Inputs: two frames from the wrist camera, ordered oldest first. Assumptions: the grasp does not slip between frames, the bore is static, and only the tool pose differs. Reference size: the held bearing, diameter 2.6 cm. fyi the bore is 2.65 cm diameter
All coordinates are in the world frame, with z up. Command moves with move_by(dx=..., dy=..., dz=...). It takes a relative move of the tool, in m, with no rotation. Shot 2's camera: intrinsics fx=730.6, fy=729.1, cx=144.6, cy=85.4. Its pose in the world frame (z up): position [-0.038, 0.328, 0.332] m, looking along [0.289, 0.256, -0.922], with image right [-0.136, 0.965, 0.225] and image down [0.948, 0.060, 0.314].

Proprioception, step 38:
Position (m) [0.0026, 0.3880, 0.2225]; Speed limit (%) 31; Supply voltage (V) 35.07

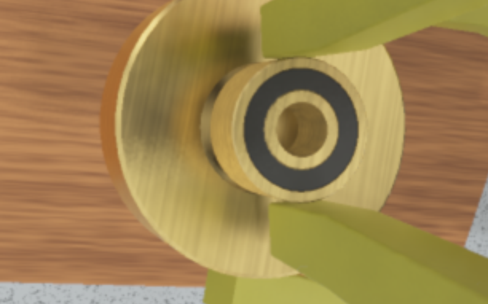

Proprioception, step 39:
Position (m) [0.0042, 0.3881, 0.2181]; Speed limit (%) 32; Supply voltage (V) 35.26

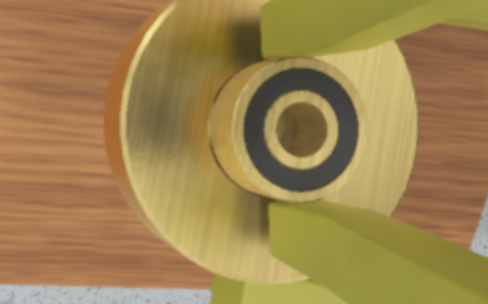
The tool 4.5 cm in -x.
move_by(dx=-0.0450, dy=0.0000, dz=0.0000)
